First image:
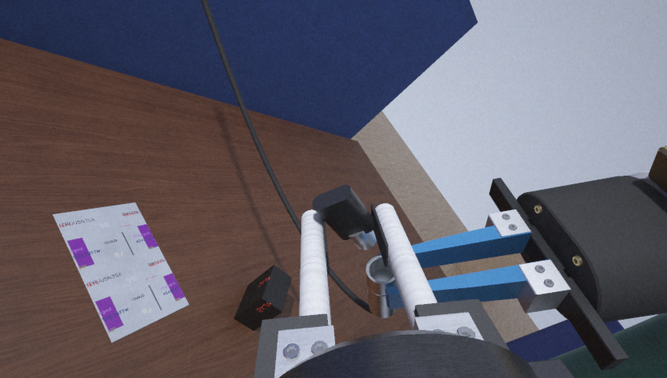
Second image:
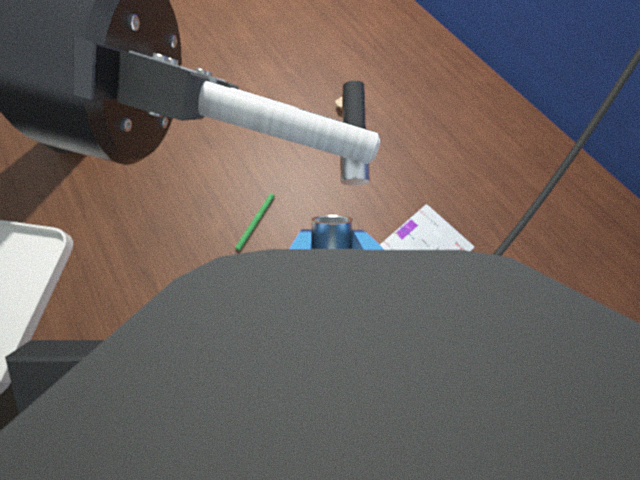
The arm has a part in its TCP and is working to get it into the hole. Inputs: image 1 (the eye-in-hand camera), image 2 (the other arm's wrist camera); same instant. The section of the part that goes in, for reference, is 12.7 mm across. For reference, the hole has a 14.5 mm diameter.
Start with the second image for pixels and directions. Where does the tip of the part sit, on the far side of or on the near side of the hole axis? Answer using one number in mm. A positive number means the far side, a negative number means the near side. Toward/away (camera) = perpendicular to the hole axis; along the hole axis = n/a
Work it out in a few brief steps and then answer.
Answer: The second image: tip at [355, 182], hole at [332, 219]
The first image: tip at [366, 240], hole at [382, 269]
Let g be the gap along the axis, d the offset away from the second image's camera, and s the offset to the right in the second image
s ≈ 9.5 mm
In the second image it looks 16.3 mm out along the axis: 0.97 g + 0.23 d - 0.01 s = 16.3
In the first image it looks -8.2 mm across the axis (right is positive): -0.99 d - 0.1 s = -8.2
Solving: g = 15.2 mm, d = 7.3 mm
So: 7.3
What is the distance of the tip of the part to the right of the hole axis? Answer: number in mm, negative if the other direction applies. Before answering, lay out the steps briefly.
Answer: Tip at [355, 182], hole at [332, 219]
Gap along the axis ≈ 15.1 mm
Pushed straight in, it lands at [353, 216]
Its miss has a component of 21.7 px right
Scale that way ≈ 2.28 px/mm
Offset = 21.7 / 2.28 = 9.5 mm
So: 9.5
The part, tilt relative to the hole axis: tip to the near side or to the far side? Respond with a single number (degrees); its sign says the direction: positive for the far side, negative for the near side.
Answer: -22
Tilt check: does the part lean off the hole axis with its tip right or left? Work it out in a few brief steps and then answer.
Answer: Tip at [355, 182]
30 mm back along its center line: [353, 115]
If it were straight, that would be at [357, 108]
The difference has a component of 3.5 px left
At about 2.36 px/mm, that's 3.5 / 2.36 = 1.5 mm
Its back end leans asin(1.5 / 30) = 3° that way, so its tip points right
So: Right
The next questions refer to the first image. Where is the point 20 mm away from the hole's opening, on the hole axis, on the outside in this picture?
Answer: [381, 248]
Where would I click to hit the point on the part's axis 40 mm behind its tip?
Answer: [331, 197]
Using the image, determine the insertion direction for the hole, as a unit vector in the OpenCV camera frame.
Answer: [0.12, 0.70, 0.70]
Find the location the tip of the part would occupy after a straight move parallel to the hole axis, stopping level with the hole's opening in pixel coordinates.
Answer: [367, 255]
